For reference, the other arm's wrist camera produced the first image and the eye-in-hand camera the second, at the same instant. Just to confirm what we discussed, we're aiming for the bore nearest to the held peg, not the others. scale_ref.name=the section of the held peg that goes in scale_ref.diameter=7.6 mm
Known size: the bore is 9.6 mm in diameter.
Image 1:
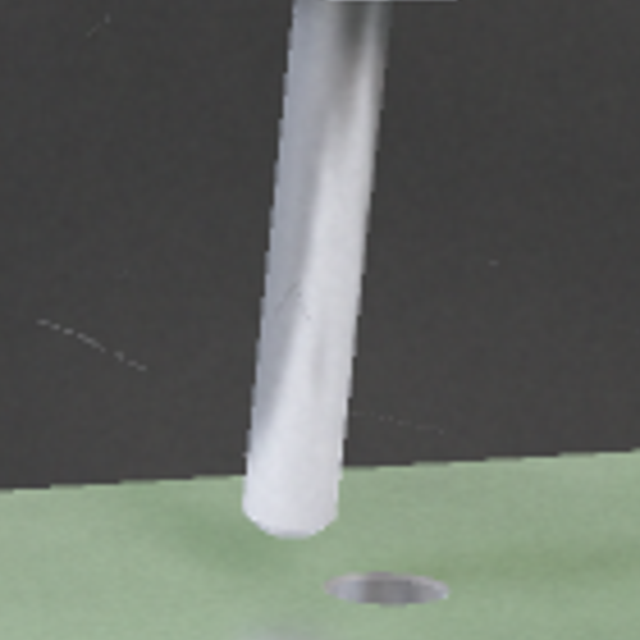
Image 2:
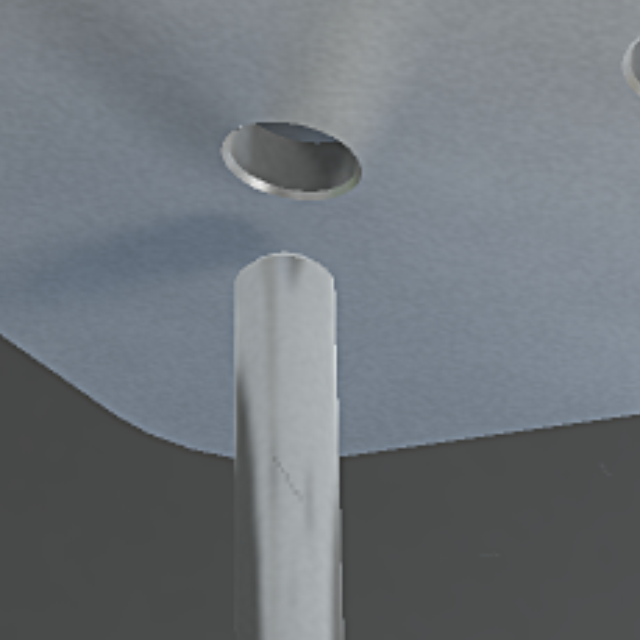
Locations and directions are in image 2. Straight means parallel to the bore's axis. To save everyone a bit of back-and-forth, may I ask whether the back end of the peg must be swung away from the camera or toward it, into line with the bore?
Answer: Away
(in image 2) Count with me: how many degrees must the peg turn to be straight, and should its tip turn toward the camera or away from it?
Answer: 7 degrees, toward the camera.
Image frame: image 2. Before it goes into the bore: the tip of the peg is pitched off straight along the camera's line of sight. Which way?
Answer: Away from the lens
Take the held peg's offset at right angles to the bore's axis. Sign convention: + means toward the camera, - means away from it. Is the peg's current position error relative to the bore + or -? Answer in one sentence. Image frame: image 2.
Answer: The error is -.
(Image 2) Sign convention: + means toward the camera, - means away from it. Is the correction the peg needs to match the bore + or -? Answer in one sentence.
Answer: The correction is +.
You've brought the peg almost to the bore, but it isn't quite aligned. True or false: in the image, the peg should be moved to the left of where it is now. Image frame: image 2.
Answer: True
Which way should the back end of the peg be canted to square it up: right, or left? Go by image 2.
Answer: It should be canted left.
